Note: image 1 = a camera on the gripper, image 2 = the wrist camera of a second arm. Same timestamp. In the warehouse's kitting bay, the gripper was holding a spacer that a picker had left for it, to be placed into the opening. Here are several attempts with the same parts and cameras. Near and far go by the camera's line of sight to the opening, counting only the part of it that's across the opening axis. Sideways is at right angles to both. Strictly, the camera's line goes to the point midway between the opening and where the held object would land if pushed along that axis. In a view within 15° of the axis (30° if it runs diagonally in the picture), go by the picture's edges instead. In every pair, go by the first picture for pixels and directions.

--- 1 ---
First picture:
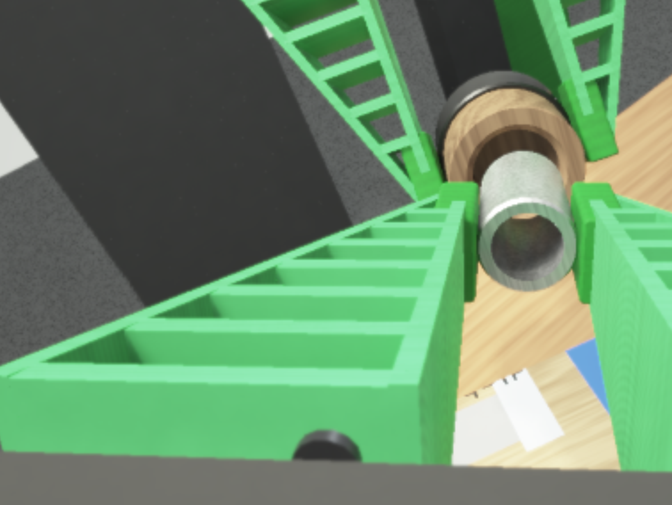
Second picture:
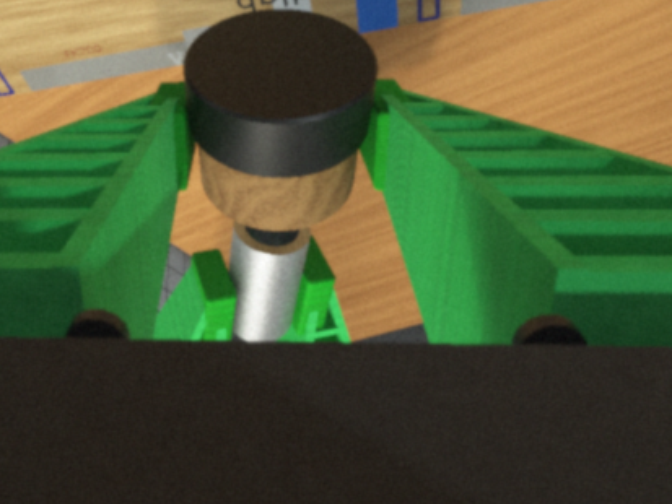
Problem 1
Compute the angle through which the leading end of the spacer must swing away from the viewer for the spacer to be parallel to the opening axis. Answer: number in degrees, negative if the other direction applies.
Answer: -7

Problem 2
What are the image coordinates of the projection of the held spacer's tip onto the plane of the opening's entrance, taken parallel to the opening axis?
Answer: (511, 166)

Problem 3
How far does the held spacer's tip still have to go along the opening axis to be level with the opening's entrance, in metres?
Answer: 0.0155 m

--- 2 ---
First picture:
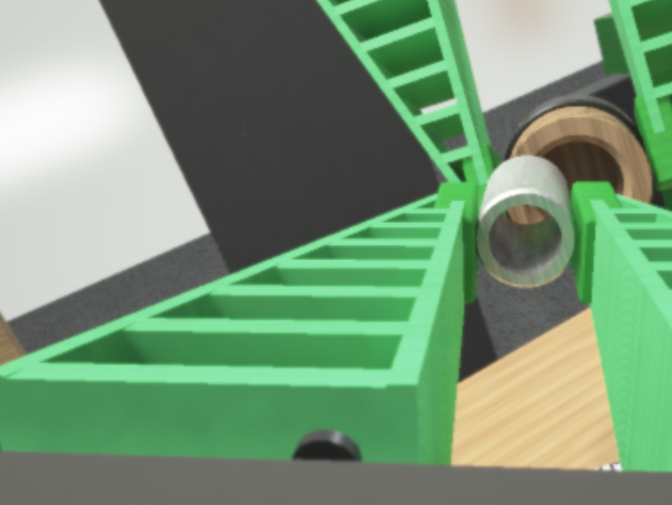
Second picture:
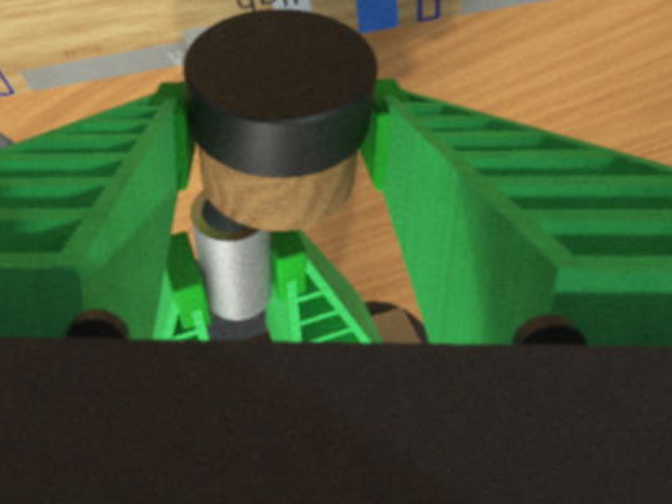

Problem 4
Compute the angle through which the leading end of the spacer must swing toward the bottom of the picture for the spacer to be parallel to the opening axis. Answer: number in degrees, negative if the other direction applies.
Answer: 0

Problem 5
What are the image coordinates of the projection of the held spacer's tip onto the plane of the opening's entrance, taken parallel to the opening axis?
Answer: (528, 187)

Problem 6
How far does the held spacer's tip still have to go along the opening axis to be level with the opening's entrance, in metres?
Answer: 0.0084 m

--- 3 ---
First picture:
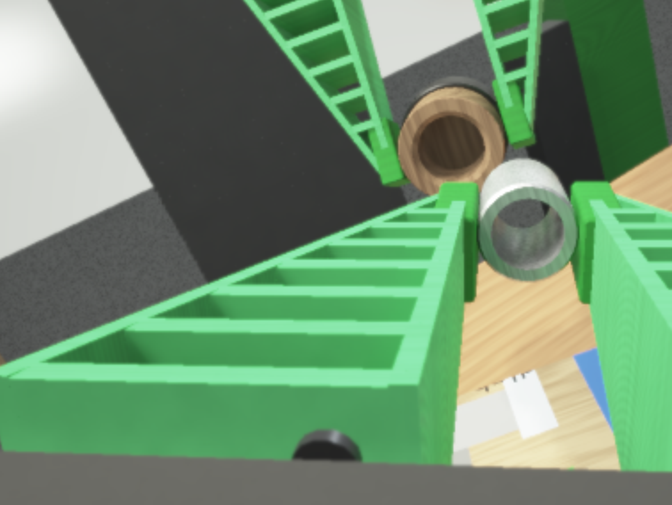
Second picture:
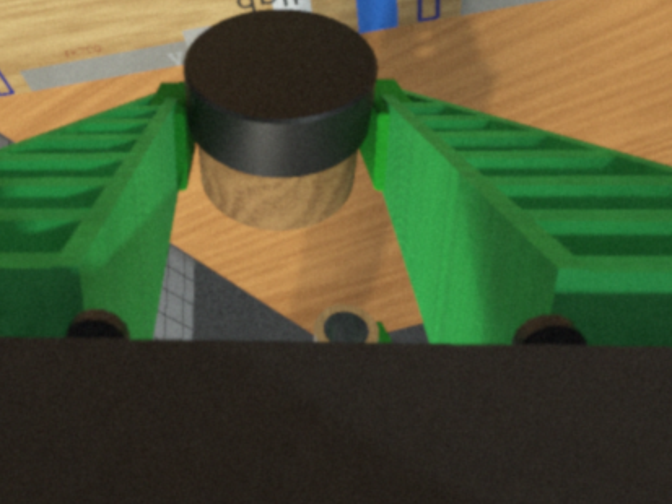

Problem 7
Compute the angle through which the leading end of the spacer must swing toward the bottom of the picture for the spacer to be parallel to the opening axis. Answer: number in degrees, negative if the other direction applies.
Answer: -8

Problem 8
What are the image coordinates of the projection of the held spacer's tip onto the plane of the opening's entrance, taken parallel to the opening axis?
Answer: (516, 132)

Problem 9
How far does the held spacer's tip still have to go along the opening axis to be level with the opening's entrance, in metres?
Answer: 0.0645 m
